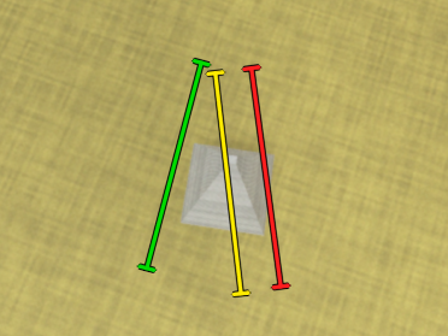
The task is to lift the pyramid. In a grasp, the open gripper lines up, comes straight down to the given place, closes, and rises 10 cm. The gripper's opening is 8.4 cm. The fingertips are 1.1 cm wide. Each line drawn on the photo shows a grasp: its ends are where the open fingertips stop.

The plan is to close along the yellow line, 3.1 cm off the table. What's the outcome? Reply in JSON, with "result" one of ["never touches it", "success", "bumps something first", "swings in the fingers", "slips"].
{"result": "success"}
